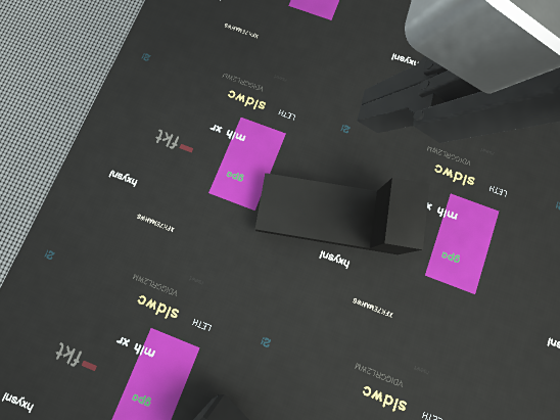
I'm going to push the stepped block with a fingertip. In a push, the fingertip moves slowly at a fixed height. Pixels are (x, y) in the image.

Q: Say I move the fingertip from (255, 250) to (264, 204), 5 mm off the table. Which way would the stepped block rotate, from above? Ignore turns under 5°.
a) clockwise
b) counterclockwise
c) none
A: a
